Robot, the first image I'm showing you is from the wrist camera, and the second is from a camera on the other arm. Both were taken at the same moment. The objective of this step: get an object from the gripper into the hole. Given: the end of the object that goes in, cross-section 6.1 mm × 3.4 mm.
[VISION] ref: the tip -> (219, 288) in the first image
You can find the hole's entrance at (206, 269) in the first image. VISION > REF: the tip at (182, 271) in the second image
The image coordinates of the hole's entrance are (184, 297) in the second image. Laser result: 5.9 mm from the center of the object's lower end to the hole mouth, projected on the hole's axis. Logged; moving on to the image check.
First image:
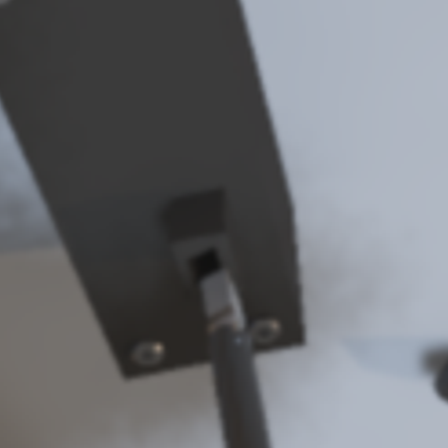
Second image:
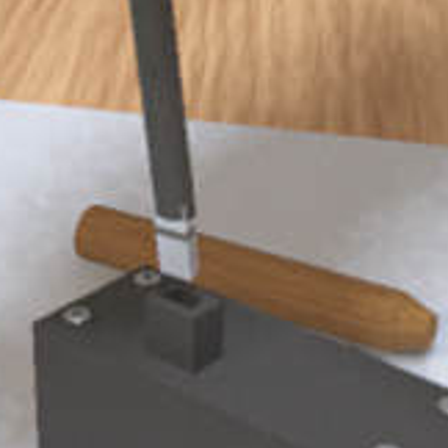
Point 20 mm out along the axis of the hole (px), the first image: (206, 374)
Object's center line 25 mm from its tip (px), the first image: (246, 434)
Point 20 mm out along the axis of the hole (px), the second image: (185, 184)
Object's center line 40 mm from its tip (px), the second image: (154, 35)
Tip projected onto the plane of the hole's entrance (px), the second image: (182, 304)
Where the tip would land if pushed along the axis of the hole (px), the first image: (218, 259)

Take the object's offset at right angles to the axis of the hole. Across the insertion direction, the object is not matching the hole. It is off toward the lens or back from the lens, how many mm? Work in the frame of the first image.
Toward the lens, 2 mm.

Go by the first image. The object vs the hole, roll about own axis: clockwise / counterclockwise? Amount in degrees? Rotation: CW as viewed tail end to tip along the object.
Counterclockwise, 2°

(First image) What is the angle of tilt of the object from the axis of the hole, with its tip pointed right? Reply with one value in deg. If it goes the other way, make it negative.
-6

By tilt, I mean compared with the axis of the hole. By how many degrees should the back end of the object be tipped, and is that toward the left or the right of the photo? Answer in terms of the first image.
6°, toward the left.
